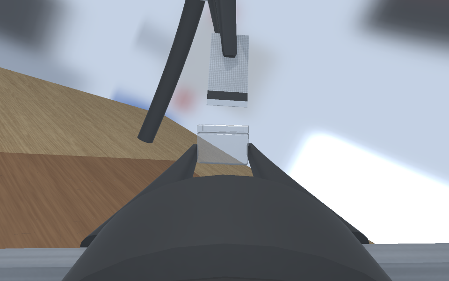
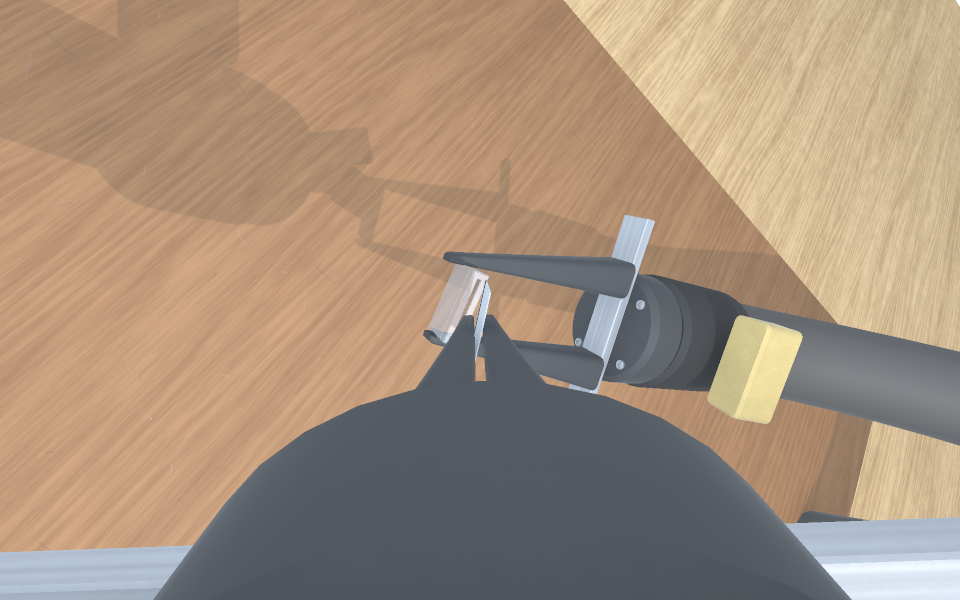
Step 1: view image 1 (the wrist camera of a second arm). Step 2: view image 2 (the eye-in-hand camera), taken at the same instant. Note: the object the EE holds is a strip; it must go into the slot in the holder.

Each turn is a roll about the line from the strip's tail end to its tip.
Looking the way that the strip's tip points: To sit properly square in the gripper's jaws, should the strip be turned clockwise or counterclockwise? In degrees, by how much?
14.8 deg counterclockwise
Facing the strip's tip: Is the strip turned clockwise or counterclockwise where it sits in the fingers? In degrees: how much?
14.8 deg counterclockwise
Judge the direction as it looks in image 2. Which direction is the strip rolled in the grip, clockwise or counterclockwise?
clockwise
